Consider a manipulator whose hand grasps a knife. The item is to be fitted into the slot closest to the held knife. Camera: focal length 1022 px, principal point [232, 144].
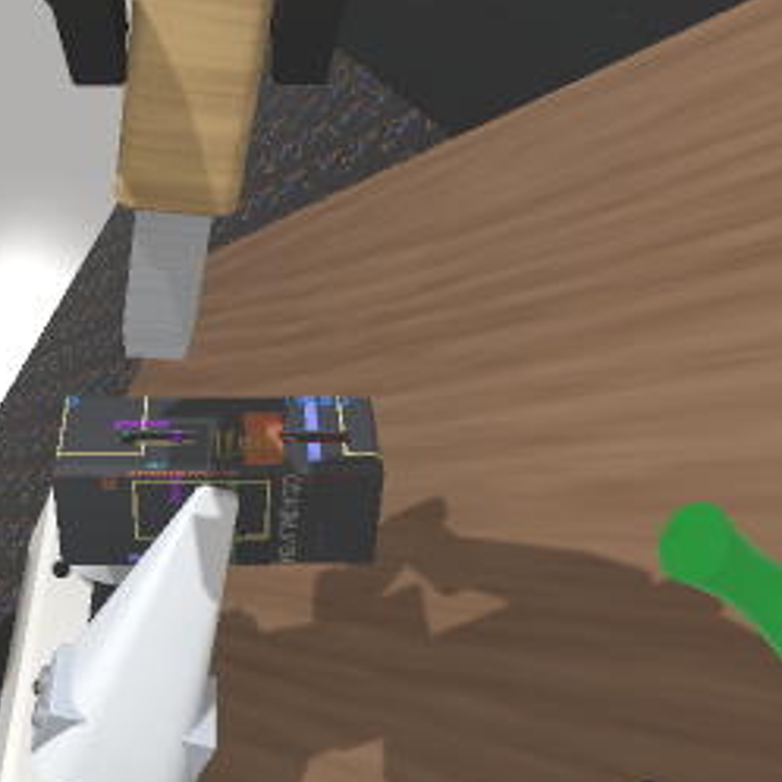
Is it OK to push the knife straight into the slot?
Not yet. Swing the knife's back end 7° to the left and 4° further from the camera, pivoting on its tip. Shift the knife 1.5 mm further from the camera. Then guide it straight in.
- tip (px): [154, 356]
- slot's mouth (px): [158, 437]
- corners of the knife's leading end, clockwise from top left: [126, 352], [182, 357], [182, 360], [126, 355]
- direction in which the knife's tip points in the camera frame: [-0.14, 0.82, 0.56]
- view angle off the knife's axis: 44°
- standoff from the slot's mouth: 25.5 mm
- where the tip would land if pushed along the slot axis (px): [157, 441]
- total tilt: 8°
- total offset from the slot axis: 1.5 mm
